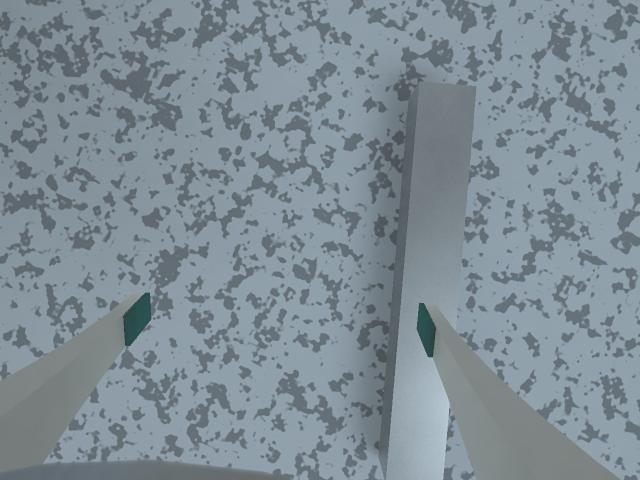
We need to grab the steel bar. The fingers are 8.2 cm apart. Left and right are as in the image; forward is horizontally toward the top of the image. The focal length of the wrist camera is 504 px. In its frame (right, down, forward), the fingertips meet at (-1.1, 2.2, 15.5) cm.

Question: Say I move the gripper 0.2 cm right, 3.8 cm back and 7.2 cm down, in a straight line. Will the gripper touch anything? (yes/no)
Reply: yes

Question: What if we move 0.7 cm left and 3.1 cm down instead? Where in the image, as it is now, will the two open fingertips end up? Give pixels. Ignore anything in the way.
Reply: (160, 294) and (382, 302)

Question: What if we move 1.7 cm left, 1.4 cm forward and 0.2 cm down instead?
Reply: (97, 261) and (360, 271)
